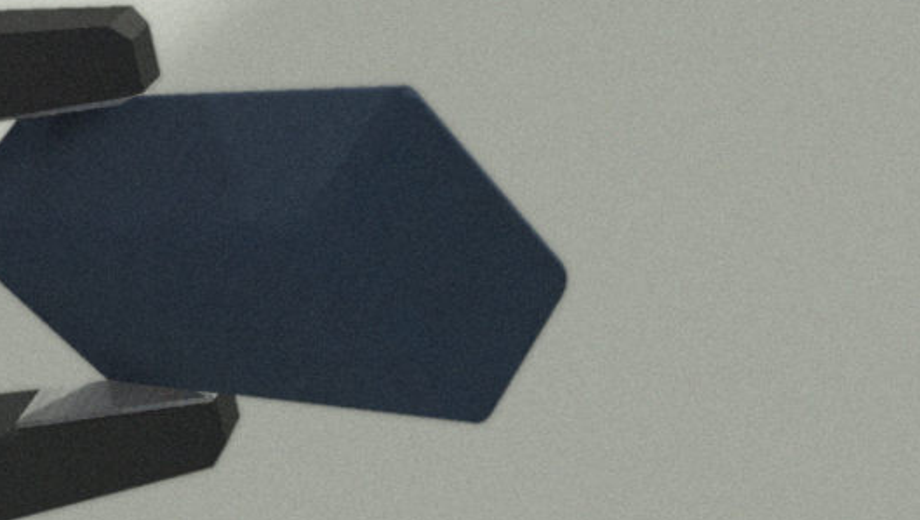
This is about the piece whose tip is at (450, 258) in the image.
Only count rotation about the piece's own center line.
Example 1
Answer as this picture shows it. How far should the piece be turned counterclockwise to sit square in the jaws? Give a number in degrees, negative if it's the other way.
-31
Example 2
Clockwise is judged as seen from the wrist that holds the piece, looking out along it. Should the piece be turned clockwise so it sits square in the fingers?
no
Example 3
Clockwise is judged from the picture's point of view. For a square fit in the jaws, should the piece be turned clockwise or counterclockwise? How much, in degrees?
31° clockwise
